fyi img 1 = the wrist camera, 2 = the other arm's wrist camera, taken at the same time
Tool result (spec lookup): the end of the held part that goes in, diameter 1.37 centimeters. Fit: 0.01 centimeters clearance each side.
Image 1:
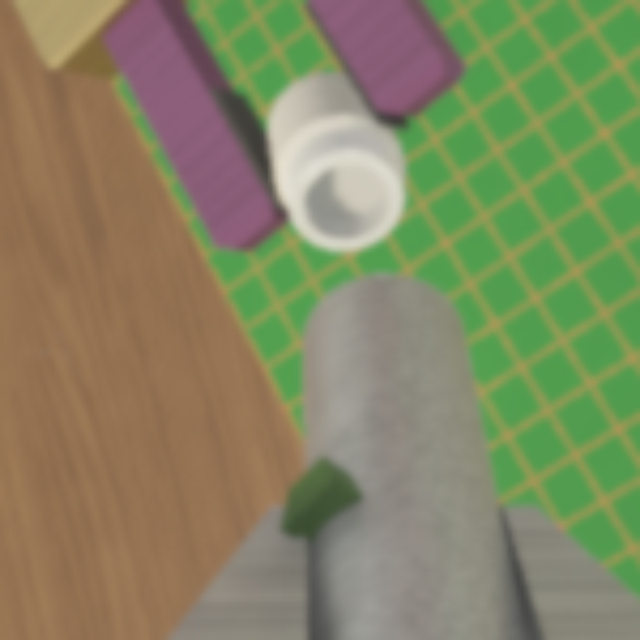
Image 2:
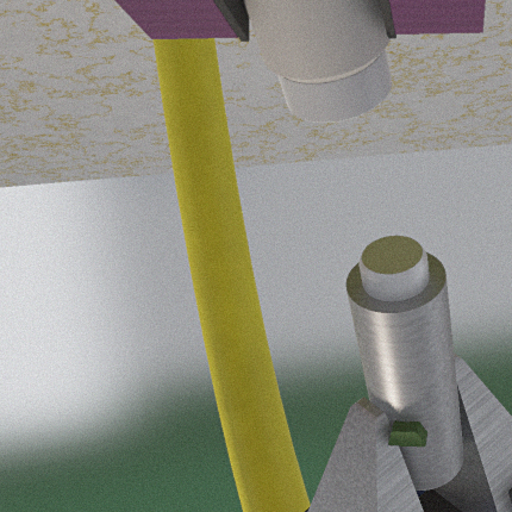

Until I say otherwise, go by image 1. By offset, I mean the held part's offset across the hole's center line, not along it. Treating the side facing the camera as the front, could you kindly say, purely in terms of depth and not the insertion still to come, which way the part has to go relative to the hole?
Toward the back
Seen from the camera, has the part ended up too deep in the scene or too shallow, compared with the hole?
Too shallow
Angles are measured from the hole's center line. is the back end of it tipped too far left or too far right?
left
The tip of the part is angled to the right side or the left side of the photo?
It is angled to the right side.
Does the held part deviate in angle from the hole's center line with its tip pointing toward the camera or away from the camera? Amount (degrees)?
1° away
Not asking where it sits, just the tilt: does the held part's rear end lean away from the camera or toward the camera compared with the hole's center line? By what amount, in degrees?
1° toward
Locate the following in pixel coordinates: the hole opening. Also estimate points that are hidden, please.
[347, 202]
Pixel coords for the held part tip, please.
[380, 312]
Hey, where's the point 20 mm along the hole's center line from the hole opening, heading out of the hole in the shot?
[365, 273]
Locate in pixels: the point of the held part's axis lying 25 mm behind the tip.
[394, 440]
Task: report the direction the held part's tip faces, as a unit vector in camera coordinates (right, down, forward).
[0.00, -0.47, 0.88]
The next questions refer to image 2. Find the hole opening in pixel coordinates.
[339, 92]
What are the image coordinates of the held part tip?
[392, 254]
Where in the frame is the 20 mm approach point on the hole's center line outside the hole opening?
[364, 186]
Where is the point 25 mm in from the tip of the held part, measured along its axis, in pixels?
[405, 344]
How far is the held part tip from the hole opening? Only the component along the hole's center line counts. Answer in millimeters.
35.0 mm
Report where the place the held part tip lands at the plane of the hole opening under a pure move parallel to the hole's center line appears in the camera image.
[353, 99]
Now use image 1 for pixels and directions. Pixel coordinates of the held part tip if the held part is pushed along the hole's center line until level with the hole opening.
[347, 181]
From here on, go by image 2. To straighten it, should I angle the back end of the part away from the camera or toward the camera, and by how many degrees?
Away from the camera, 3 degrees
